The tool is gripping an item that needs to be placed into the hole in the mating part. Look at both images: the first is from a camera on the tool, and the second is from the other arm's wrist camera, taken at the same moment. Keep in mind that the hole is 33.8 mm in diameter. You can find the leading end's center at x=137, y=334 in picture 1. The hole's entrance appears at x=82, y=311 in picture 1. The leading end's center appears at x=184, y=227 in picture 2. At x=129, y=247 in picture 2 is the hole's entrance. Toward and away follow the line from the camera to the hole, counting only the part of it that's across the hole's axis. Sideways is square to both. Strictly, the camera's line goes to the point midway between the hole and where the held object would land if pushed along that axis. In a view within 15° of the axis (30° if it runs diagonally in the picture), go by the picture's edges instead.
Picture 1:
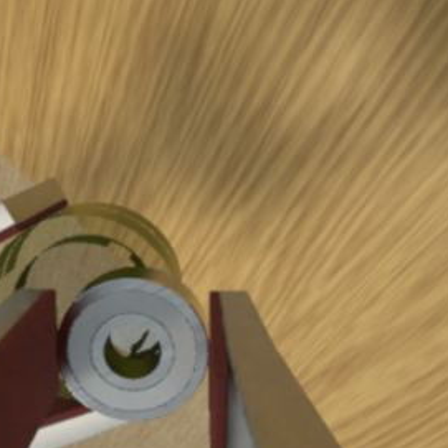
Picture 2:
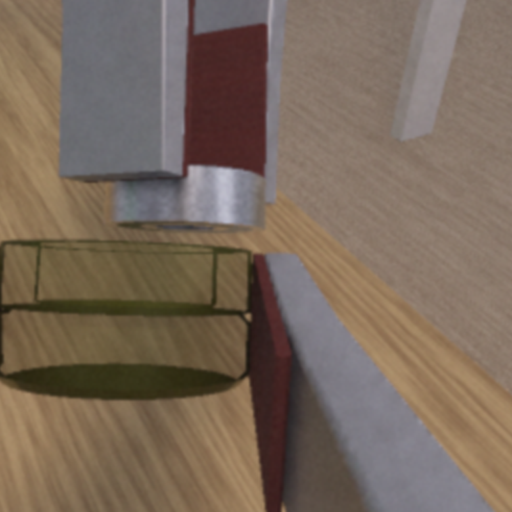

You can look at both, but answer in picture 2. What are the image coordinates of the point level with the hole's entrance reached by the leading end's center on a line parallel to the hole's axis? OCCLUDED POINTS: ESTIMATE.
x=184, y=251
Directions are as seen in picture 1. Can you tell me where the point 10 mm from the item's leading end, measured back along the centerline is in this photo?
x=132, y=351
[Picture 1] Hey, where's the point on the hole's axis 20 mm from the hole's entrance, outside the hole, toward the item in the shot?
x=62, y=342
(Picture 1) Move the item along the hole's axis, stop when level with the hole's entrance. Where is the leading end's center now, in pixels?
x=139, y=327
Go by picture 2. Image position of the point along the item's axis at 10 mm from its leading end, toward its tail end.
x=186, y=179
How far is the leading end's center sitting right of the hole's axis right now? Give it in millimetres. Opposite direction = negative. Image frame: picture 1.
14.3
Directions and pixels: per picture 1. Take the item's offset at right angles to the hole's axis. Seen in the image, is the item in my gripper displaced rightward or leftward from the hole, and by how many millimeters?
Rightward, 14.3 mm
